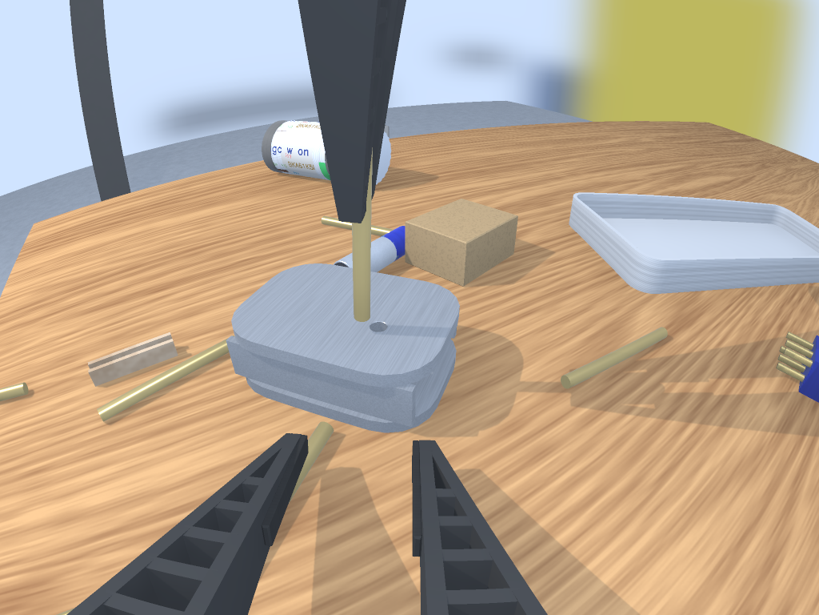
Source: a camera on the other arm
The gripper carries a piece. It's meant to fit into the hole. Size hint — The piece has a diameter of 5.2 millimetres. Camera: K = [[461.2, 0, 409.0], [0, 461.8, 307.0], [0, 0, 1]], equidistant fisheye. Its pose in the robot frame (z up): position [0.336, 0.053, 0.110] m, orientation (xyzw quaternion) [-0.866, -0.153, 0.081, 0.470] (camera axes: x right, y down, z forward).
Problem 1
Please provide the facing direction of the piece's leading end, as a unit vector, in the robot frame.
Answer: [-0.09, 0.09, -0.99]

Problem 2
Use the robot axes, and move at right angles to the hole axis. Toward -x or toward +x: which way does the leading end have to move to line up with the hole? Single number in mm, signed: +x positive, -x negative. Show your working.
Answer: Move to the right ≈ 5.0 mm, along [0.90, 0.43, 0.00]
Move further from the camera ≈ 1.3 mm, along [-0.43, 0.90, 0.00]
x: 5.0 × 0.9 + 1.3 × -0.43 = 3.9 mm
Answer: 3.9

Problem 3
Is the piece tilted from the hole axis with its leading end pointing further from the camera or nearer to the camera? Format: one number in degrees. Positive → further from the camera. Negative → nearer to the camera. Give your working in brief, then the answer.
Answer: If it were straight, the piece would be seen about 56° from end-on
It's seen about 49° from end-on
Its rear end leans 56 - 49 = 7° nearer to the camera, so its leading end points further from the camera
Answer: 7

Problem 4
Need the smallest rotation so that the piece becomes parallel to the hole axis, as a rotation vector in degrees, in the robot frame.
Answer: [-5, -5, 0]
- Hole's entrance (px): [378, 326]
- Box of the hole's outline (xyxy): [369, 321, 387, 331]
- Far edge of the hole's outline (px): [378, 321]
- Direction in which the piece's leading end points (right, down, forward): [-0.06, 0.77, 0.64]
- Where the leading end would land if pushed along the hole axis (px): [362, 329]
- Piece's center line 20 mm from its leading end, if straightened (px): [358, 258]
